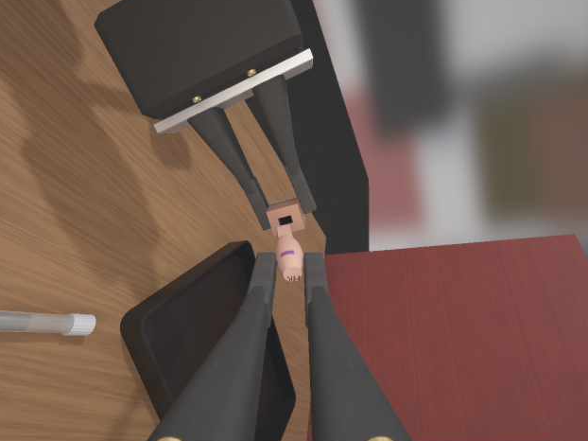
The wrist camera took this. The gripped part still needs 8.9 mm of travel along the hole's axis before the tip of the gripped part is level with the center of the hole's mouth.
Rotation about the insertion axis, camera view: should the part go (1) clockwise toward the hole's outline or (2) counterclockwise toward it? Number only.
2
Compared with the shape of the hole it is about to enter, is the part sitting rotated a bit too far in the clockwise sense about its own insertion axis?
Yes
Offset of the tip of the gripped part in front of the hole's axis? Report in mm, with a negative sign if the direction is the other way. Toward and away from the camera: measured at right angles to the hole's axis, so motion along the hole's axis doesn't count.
-2.3
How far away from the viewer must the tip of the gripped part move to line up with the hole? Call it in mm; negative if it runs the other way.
-2.3
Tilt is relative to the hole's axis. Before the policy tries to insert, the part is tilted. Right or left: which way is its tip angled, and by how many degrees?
Left, 9 degrees
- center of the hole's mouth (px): [285, 220]
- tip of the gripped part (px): [283, 228]
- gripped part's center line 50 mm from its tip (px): [292, 270]
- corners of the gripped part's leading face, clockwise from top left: [276, 225], [289, 224], [289, 231], [276, 232]
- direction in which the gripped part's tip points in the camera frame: [-0.13, -0.35, 0.93]
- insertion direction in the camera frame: [0.03, -0.30, 0.95]
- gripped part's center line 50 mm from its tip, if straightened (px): [274, 266]
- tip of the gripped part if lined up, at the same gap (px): [284, 224]
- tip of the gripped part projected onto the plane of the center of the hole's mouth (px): [284, 223]
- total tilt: 9°
